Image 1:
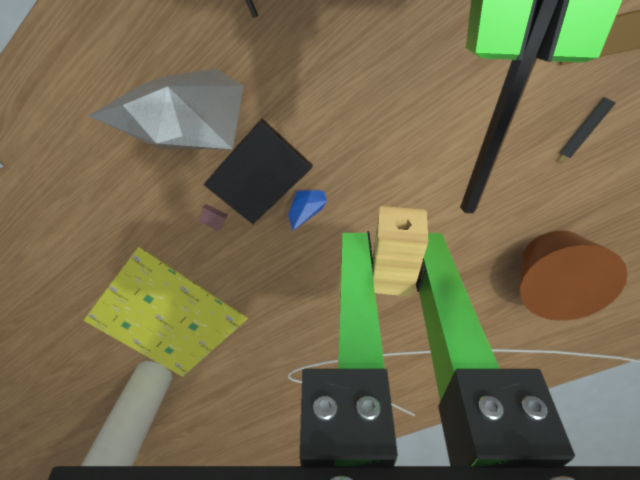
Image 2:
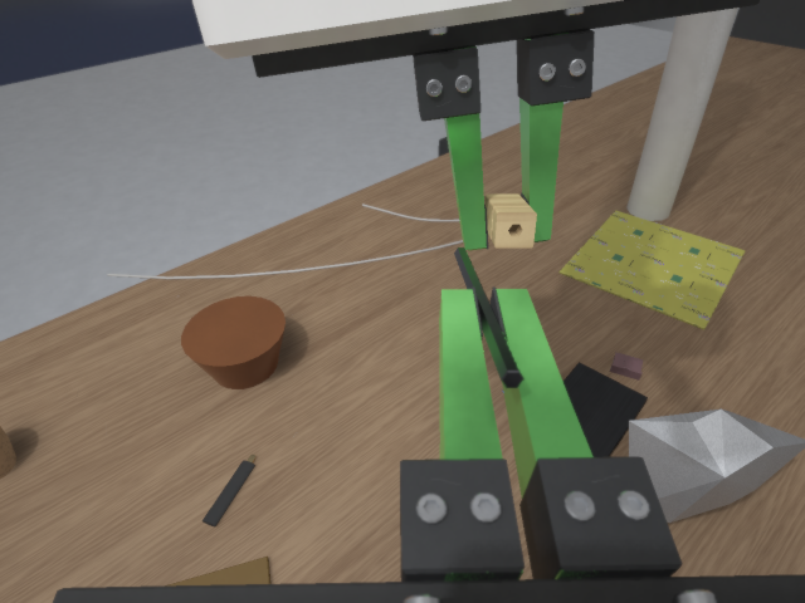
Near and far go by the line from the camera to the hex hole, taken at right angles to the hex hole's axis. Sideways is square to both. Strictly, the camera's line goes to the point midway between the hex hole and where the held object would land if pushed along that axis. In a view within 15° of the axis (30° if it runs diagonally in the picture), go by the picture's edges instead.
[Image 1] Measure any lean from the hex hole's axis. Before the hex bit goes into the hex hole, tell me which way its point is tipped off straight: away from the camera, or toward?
Away
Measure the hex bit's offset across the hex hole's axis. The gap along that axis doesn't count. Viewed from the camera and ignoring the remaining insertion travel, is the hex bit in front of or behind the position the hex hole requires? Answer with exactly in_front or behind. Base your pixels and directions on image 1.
behind
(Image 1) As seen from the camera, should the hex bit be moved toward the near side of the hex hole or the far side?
near
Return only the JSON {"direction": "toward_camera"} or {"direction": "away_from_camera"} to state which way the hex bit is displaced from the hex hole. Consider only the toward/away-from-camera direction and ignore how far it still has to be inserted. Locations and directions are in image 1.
{"direction": "away_from_camera"}
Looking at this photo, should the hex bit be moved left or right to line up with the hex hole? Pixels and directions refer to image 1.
It should be moved left.
